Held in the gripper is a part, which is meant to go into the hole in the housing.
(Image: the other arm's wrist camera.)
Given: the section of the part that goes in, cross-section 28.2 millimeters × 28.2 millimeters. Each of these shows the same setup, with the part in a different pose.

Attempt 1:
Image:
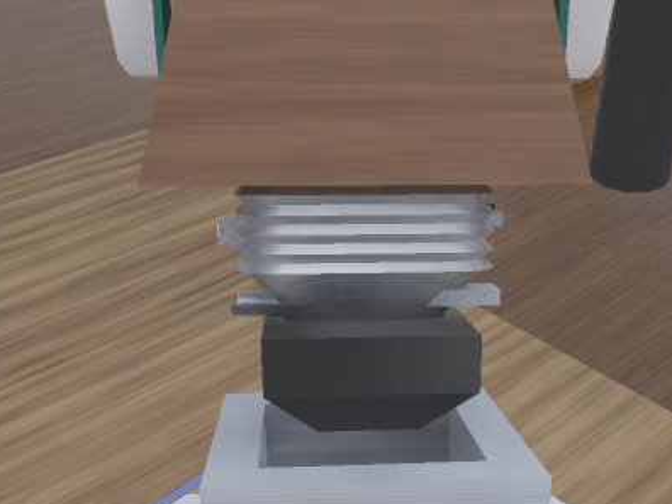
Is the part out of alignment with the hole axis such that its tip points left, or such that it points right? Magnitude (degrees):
0°
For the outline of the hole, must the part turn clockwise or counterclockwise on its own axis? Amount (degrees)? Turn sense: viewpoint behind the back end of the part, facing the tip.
0°
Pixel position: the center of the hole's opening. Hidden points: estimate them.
(365, 429)
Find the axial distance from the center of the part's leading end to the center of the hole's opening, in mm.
2 mm

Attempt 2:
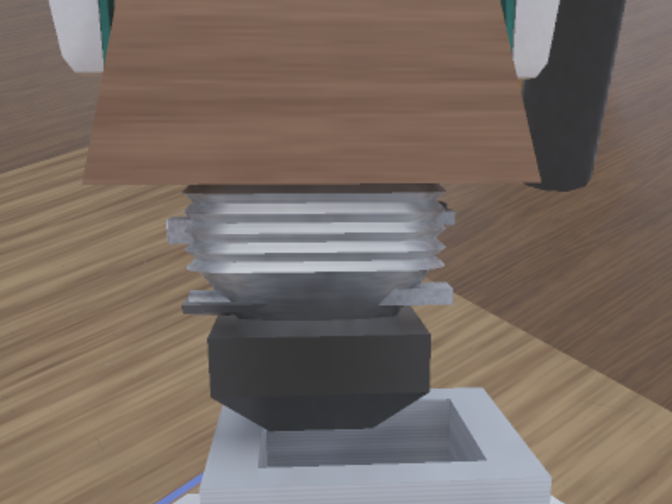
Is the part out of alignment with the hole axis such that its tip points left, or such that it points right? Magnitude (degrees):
0°
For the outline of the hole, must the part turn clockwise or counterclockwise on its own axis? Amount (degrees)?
0°
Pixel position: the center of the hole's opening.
(365, 429)
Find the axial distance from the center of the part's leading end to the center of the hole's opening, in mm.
2 mm
